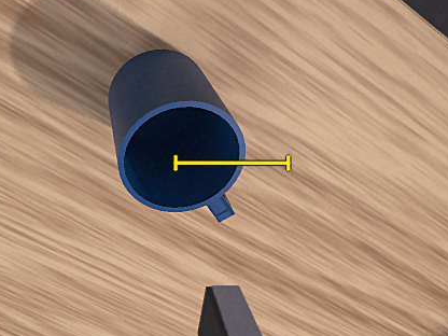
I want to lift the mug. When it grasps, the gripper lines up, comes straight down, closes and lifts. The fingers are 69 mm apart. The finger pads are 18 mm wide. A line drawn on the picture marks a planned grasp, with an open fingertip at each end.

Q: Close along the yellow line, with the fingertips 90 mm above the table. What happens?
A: It's held firmly, and lifts cleanly.
